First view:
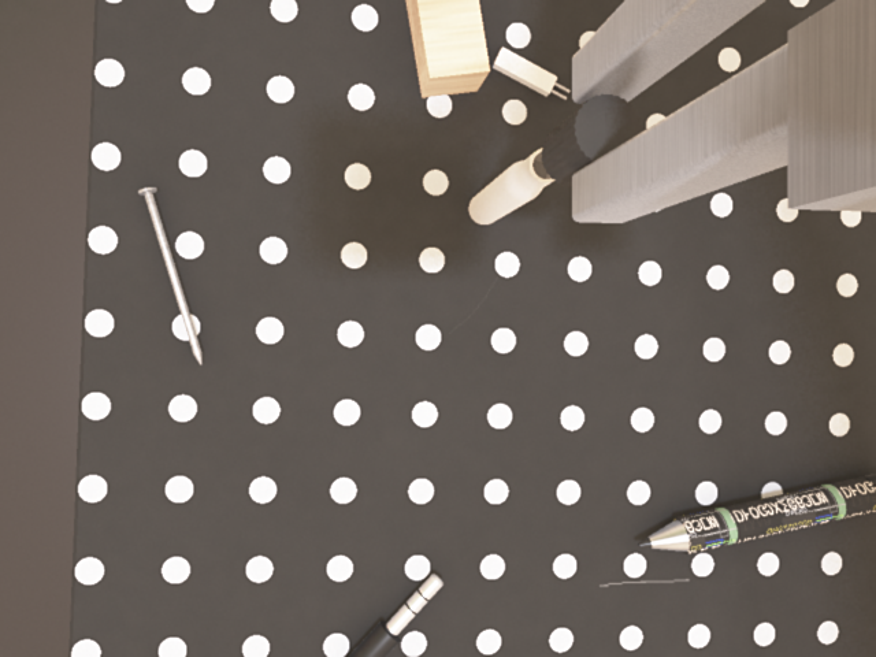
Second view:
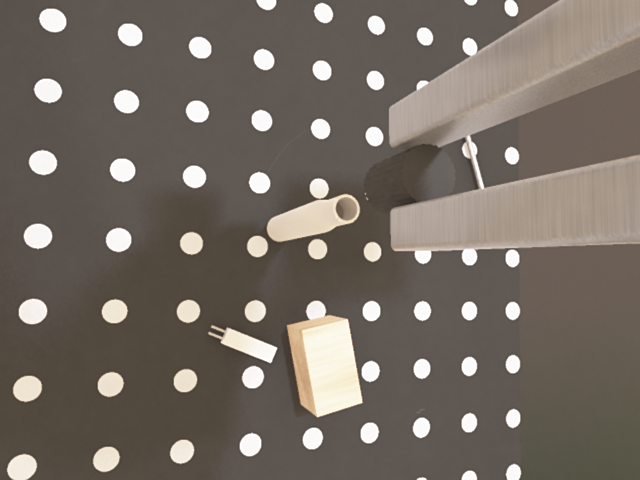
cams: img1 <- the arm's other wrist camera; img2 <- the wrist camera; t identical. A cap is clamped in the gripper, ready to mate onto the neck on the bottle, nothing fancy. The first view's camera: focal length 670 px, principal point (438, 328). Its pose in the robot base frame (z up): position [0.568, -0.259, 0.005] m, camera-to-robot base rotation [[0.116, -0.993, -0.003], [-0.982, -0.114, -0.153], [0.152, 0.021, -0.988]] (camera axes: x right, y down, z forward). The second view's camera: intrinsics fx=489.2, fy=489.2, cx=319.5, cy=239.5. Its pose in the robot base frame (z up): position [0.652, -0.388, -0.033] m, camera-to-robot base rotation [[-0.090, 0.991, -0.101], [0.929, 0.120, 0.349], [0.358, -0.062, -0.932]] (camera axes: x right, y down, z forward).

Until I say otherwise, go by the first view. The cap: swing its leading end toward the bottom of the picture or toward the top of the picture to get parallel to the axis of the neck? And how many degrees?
up, 1°
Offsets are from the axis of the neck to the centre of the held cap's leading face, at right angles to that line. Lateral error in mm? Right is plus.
-2.0 mm
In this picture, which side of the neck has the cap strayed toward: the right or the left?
It has strayed toward the left.
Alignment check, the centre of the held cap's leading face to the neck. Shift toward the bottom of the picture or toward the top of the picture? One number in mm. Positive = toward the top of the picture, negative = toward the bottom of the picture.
+3.6
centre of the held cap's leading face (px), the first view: (571, 155)
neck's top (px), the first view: (546, 165)
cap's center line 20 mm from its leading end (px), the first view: (601, 134)
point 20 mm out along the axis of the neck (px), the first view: (568, 149)
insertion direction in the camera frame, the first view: [-0.15, -0.02, 0.99]
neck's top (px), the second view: (346, 208)
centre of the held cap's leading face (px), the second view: (388, 187)
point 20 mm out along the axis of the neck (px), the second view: (371, 201)
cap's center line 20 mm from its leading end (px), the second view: (421, 176)
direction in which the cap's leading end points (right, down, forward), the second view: [-0.34, 0.04, 0.94]
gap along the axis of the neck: 27.7 mm
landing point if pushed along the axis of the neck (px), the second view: (351, 199)
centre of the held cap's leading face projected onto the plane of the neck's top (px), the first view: (540, 176)
